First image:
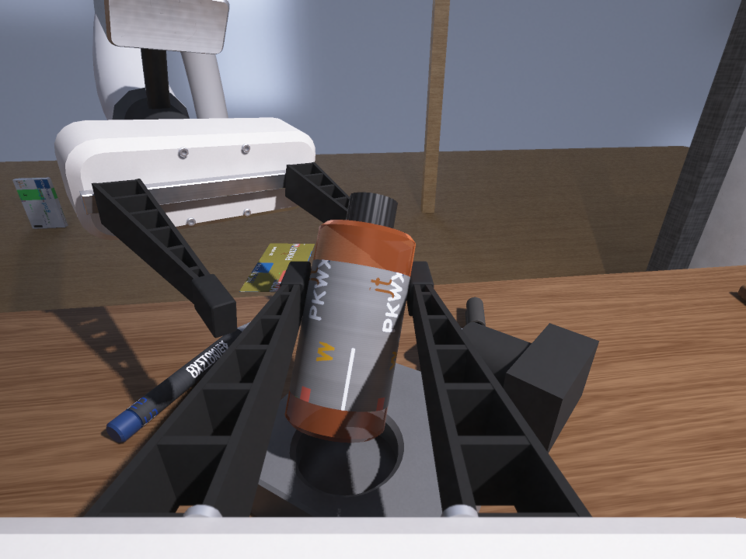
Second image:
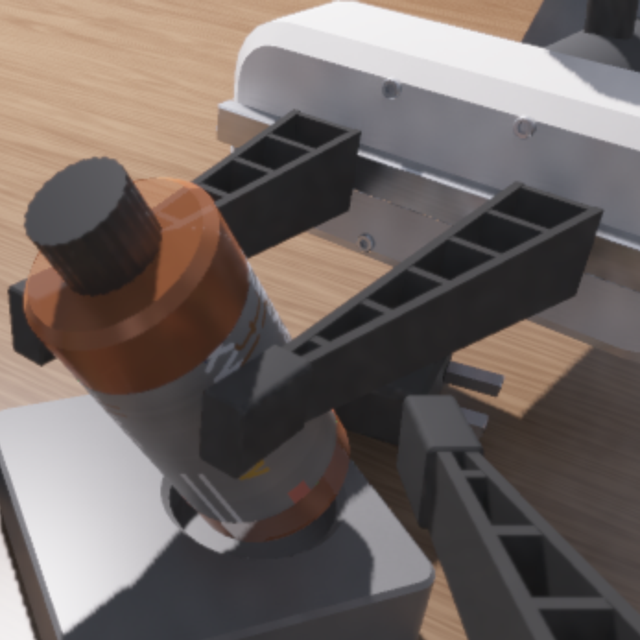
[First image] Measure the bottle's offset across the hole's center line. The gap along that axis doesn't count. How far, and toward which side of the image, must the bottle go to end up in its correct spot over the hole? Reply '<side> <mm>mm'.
right 4.5mm
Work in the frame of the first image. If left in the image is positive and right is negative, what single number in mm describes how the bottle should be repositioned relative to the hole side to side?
-4.5 mm
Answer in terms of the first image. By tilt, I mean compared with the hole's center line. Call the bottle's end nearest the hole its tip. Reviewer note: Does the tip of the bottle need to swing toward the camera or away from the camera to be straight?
The tip needs to swing 29° away from the camera.
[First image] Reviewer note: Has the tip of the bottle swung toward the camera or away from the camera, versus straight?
The tip has swung 29° toward the camera.
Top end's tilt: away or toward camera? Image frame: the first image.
away
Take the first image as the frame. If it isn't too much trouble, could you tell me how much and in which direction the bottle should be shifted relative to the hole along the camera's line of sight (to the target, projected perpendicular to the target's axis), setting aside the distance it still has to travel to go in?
0.9 mm toward the camera
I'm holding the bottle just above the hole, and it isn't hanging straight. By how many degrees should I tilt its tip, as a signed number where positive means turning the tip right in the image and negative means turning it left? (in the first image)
13°
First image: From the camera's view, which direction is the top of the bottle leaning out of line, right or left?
Right
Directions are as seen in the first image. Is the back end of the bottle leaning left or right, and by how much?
Right, 13°
